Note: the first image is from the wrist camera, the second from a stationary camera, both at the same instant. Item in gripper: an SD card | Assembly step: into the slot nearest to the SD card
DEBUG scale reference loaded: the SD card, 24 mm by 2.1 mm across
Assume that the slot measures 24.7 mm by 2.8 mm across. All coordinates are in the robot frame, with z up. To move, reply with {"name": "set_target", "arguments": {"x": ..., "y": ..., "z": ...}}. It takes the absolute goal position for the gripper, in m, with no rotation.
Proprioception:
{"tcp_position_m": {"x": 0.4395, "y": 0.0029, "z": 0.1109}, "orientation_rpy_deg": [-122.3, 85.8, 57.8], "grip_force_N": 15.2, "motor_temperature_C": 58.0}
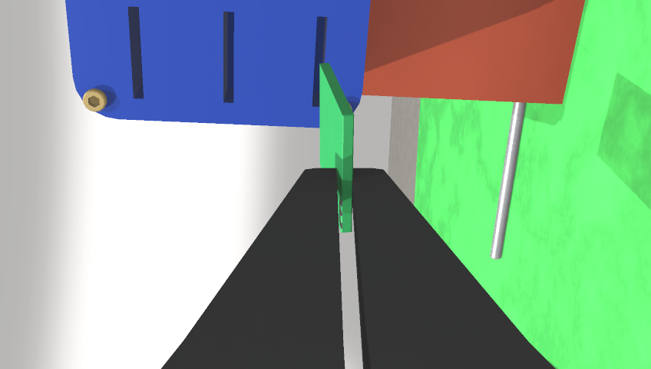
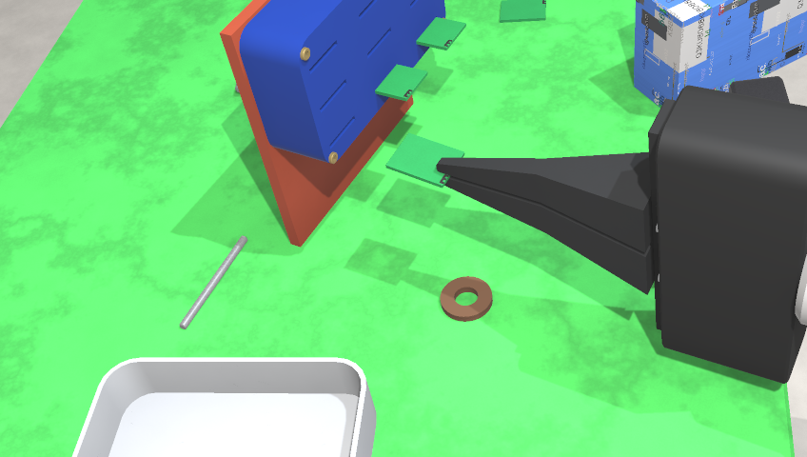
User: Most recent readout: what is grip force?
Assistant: 15.2 N
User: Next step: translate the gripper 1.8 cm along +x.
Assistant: {"name": "set_target", "arguments": {"x": 0.4575, "y": 0.0029, "z": 0.1109}}
